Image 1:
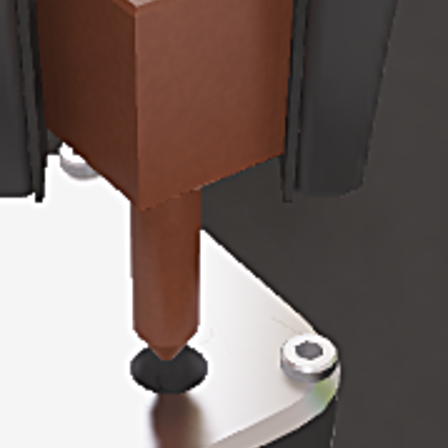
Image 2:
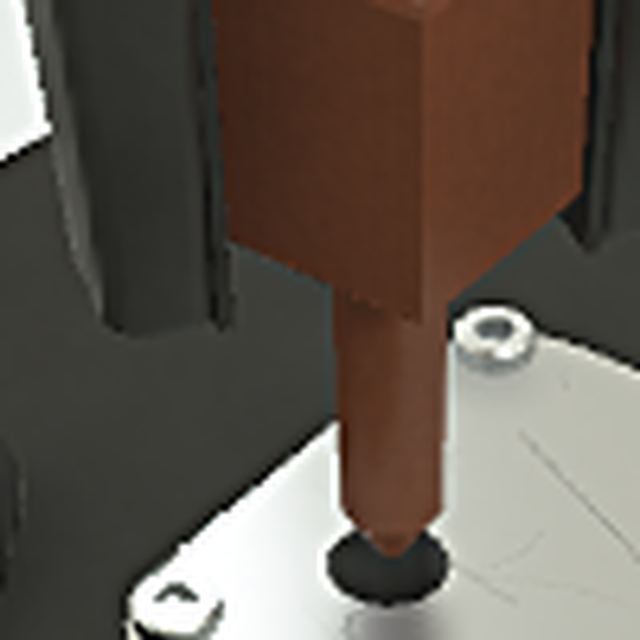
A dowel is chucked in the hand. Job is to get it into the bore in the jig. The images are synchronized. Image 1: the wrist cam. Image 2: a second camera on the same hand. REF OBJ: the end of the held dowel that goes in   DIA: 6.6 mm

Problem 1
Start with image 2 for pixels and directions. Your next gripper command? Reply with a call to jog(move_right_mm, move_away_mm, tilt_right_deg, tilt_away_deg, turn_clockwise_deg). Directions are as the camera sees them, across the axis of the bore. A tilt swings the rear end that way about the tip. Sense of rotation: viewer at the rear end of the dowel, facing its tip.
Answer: jog(-0.3, 0.1, 0, 0, 0)
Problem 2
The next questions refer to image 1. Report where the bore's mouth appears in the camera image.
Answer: (168, 367)
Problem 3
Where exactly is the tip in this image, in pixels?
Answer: (166, 355)
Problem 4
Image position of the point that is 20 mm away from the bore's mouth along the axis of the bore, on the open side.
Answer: (167, 197)
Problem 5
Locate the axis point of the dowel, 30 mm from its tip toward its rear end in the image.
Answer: (164, 80)
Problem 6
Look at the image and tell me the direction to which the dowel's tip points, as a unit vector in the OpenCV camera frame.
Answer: [-0.01, 0.64, 0.76]
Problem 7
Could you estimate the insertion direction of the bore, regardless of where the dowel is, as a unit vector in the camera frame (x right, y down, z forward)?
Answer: [-0.01, 0.64, 0.76]
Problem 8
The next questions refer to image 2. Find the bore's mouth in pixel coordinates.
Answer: (387, 564)
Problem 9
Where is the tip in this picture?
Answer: (392, 548)
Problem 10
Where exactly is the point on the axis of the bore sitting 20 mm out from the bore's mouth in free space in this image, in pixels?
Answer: (386, 297)
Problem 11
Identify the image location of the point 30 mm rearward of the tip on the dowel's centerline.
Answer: (389, 118)
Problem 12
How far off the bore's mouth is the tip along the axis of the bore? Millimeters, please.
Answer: 1.4 mm
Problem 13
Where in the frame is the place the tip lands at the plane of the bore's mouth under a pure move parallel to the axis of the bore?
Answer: (392, 565)
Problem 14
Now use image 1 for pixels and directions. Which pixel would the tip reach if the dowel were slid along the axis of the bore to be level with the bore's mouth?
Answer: (166, 366)
